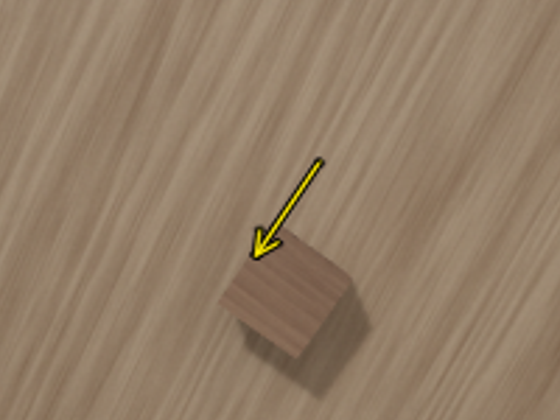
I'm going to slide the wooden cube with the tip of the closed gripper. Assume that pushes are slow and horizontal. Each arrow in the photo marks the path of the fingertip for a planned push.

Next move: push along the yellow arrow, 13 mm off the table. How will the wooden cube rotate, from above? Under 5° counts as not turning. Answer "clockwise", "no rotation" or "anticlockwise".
anticlockwise
